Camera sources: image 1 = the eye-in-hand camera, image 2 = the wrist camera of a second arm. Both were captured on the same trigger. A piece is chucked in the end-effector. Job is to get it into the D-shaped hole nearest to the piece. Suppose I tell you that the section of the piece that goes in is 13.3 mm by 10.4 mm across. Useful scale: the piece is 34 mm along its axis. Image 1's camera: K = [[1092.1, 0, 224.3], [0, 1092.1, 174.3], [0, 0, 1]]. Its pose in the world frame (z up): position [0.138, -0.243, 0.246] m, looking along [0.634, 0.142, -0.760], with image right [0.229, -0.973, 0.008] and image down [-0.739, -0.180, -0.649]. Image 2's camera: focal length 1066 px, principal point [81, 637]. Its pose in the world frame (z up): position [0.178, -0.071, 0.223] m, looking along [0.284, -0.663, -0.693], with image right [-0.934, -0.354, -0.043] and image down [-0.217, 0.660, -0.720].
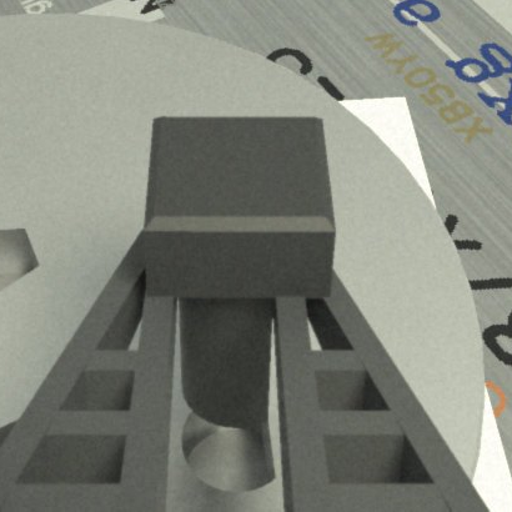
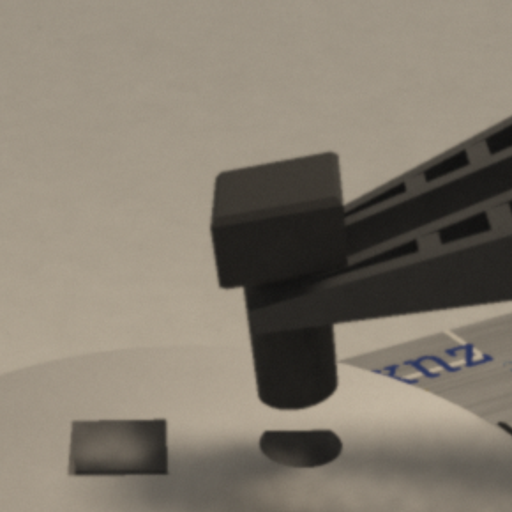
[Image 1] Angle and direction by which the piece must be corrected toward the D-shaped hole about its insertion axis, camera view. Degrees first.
5° counterclockwise
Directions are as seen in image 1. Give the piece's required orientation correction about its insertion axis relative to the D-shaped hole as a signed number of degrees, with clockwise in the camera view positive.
-5°
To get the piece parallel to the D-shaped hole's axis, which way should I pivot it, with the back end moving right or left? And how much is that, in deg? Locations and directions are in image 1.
right, 1°
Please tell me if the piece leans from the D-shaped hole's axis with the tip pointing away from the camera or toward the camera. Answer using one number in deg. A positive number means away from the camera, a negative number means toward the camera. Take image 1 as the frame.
-11
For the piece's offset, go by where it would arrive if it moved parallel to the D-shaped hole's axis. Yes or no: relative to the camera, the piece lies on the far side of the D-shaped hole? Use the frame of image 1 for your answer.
Yes
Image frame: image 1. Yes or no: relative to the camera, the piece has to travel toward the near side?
Yes
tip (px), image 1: [235, 385]
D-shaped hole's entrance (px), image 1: [237, 439]
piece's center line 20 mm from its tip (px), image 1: [237, 266]
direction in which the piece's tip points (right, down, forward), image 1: [0.00, 0.78, 0.62]
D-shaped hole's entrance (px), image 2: [300, 444]
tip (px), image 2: [297, 389]
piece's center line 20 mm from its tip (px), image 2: [285, 276]
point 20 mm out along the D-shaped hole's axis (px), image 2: [312, 339]
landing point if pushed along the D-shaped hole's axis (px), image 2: [291, 444]
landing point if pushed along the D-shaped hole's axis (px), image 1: [234, 428]
